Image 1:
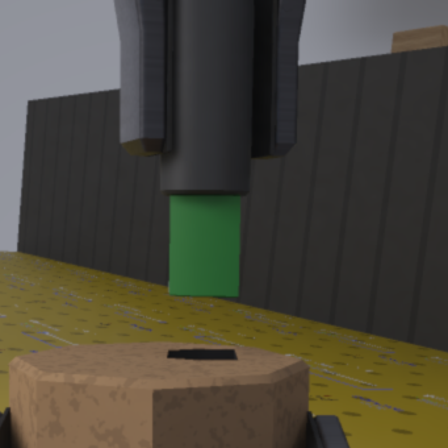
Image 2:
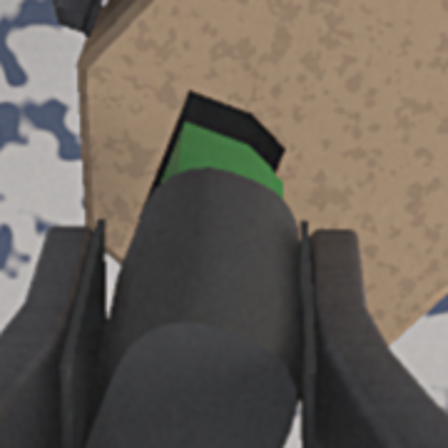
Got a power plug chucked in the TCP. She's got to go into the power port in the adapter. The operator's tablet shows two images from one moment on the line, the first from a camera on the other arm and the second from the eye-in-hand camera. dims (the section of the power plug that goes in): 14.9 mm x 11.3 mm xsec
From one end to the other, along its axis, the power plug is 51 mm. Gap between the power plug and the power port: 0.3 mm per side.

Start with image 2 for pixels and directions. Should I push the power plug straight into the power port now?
Yes. It's lined up and straight, so slide it straight in.
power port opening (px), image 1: [201, 354]
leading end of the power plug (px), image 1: [203, 294]
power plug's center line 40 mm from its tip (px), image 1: [207, 49]
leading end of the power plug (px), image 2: [211, 207]
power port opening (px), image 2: [215, 174]
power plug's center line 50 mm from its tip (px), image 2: [189, 430]
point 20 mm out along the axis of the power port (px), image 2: [209, 242]
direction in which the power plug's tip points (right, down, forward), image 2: [0.05, -0.34, 0.94]
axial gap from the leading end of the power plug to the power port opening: 10 mm
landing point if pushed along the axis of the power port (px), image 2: [214, 174]
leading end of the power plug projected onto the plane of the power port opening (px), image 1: [202, 354]
